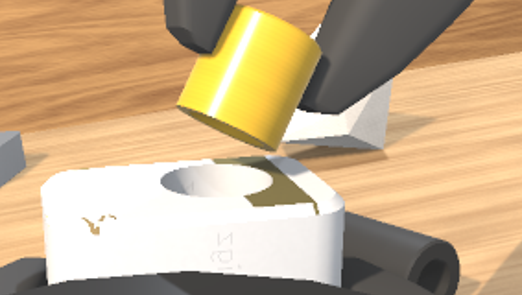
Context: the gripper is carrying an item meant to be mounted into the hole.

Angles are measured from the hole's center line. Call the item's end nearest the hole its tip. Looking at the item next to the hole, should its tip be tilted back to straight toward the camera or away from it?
Its tip should be tilted back away from the camera.
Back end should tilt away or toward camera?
toward
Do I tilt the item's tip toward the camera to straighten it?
No.
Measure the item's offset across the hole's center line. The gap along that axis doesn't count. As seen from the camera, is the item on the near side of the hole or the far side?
far
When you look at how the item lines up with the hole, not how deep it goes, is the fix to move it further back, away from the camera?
No
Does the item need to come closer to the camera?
Yes.
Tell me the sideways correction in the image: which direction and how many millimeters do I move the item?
Left, 1 mm
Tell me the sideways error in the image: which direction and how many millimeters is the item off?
Right, 1 mm
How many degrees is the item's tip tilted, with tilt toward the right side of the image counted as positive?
-25°
